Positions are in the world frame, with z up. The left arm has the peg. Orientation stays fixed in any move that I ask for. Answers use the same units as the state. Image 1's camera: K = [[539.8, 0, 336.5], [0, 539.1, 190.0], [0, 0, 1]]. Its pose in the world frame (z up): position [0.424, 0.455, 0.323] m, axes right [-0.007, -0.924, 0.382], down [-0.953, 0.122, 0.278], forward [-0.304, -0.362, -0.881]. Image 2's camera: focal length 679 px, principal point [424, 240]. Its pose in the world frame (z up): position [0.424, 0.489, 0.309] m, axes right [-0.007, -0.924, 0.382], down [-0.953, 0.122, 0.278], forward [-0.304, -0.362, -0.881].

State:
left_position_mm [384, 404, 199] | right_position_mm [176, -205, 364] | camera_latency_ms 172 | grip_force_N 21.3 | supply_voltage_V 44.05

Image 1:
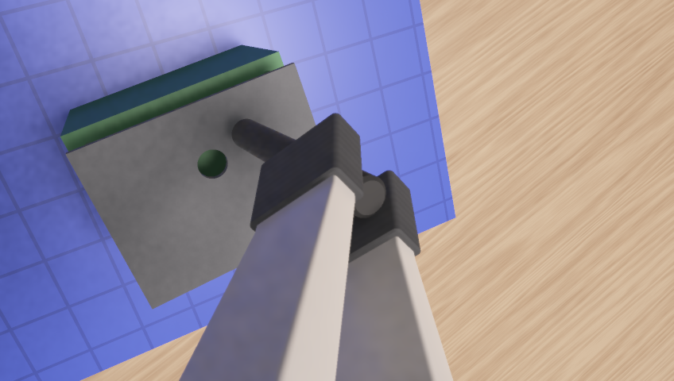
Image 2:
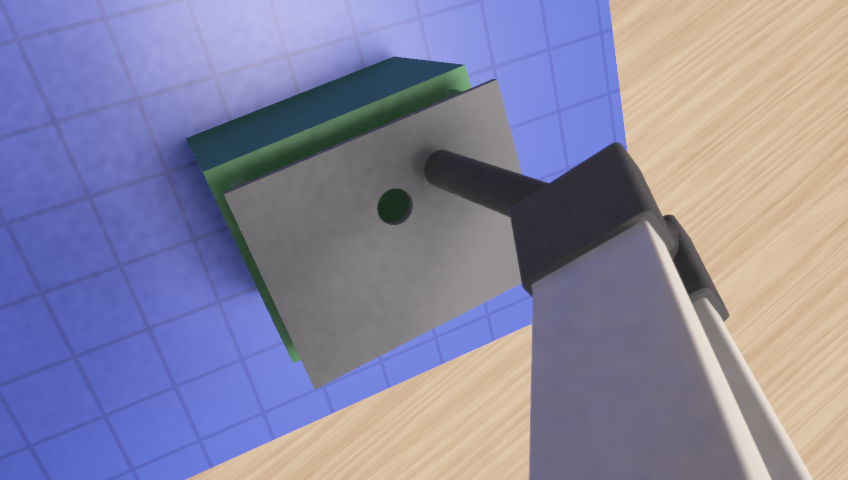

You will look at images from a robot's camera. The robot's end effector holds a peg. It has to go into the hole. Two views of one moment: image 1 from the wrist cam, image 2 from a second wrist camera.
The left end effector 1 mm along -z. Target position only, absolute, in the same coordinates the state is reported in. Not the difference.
[384, 404, 198]

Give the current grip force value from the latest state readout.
21.3 N
